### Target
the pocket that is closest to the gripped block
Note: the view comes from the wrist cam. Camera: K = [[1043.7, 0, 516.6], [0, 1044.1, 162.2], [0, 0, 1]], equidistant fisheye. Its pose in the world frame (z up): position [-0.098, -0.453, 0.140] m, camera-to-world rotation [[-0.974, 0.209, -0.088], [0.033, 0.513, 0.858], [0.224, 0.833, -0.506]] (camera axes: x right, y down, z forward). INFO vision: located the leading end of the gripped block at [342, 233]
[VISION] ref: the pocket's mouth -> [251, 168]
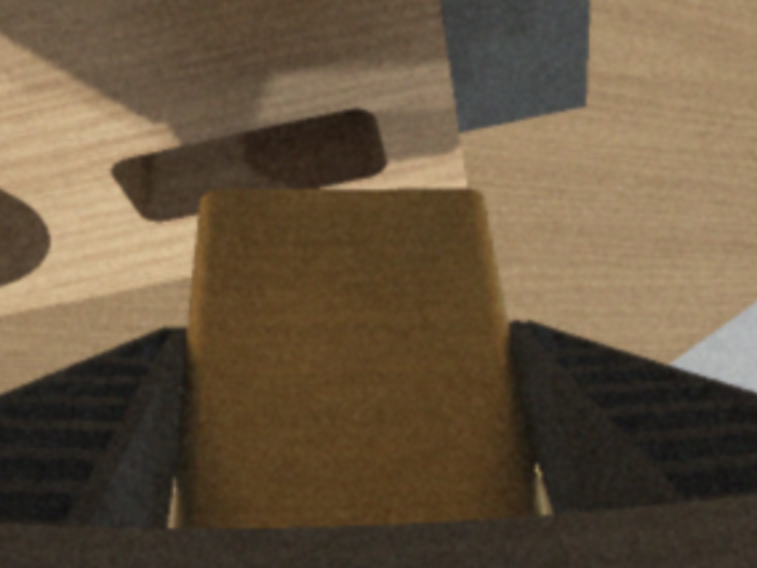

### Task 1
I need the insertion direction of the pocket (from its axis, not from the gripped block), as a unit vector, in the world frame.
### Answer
[0.00, 0.00, -1.00]

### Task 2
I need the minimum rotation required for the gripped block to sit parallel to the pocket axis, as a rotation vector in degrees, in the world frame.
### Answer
[-18, -3, 0]

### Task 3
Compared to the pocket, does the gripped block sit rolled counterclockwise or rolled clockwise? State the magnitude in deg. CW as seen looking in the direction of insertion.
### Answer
12° clockwise

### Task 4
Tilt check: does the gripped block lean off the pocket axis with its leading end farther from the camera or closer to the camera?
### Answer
farther

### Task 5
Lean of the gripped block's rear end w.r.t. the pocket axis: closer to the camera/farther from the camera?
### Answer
closer

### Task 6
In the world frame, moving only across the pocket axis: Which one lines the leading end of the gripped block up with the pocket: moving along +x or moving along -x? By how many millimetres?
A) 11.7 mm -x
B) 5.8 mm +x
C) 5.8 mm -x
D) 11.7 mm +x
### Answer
D

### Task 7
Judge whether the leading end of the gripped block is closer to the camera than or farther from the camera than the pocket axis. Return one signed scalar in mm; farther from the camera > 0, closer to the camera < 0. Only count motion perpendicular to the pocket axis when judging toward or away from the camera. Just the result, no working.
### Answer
-4.8

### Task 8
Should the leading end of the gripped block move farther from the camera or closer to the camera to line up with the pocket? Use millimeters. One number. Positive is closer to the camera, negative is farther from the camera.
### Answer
-4.8

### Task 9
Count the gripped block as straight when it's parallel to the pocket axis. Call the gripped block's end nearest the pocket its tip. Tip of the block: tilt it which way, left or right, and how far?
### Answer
6° to the left

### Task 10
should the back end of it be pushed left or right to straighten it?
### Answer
right

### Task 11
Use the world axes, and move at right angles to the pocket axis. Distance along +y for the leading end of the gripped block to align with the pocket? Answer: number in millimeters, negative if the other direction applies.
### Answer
3.1
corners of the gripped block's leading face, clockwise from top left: [204, 190], [480, 188], [469, 271], [213, 275]
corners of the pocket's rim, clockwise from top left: [103, 163], [372, 103], [390, 173], [147, 225]
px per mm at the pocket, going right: 7.0
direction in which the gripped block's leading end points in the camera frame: [-0.15, -0.64, 0.75]
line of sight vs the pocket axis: 57°
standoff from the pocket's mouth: 14.9 mm
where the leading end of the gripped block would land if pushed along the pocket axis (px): [327, 139]
